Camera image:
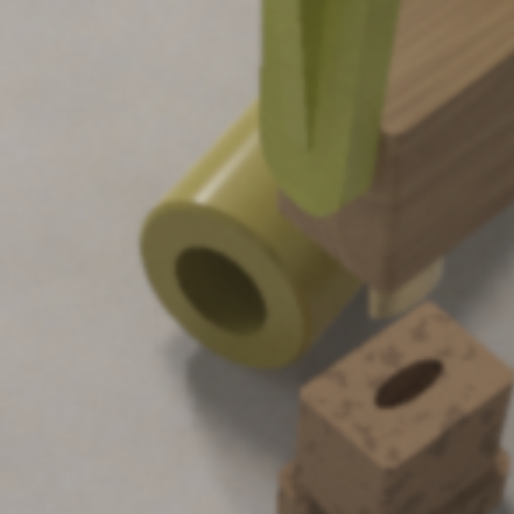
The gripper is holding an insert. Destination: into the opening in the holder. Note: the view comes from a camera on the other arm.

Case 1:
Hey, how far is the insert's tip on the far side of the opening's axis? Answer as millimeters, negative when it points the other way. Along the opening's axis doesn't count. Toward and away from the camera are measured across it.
-3.7
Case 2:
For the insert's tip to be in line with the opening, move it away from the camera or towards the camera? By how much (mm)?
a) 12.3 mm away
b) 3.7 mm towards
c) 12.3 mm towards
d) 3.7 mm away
d
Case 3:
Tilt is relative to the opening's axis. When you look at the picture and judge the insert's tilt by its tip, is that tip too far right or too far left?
The tip is too far right.
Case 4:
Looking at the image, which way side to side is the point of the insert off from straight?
Right
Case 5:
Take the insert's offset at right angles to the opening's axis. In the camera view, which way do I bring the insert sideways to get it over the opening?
To the right
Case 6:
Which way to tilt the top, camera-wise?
Away from the camera.
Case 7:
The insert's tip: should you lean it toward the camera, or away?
toward
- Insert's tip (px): (405, 291)
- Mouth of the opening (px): (408, 383)
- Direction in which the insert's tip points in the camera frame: [0.04, 0.45, 0.89]
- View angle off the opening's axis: 39.9°
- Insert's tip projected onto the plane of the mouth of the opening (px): (388, 404)
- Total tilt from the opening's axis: 4.6°
